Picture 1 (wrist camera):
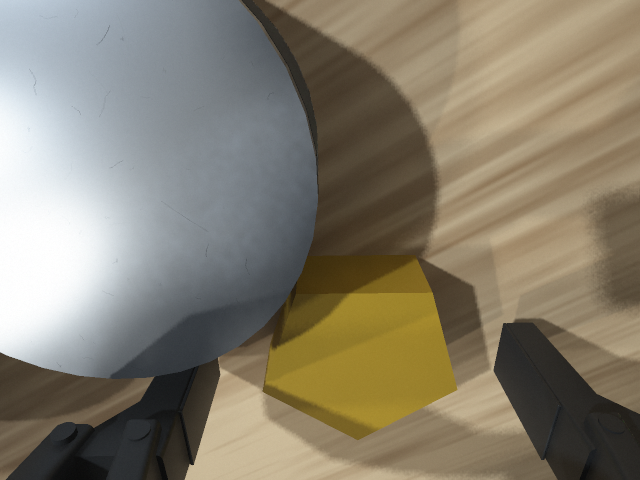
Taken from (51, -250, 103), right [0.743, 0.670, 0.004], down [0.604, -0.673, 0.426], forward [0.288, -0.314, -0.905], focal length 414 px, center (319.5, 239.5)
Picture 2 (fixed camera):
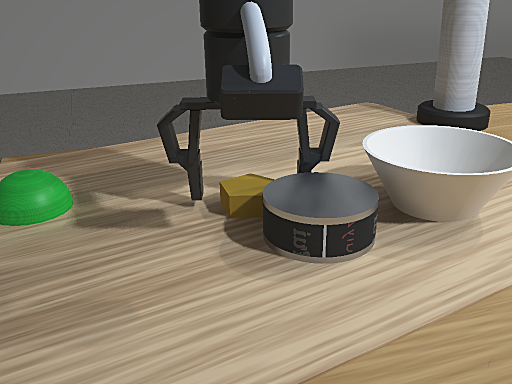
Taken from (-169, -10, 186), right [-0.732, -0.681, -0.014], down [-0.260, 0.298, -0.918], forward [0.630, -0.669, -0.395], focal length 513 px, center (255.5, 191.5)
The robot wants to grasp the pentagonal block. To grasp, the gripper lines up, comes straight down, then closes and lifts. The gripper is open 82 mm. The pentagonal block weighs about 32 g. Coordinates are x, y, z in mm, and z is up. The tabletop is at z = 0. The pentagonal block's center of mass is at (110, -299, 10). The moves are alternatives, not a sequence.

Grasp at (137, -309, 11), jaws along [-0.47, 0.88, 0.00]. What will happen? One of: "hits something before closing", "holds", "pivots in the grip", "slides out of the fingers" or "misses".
hits something before closing

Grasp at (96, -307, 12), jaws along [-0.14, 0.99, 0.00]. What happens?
It's held firmly, and lifts cleanly.

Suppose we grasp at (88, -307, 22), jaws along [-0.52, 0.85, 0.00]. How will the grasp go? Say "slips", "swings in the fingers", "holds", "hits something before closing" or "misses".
hits something before closing
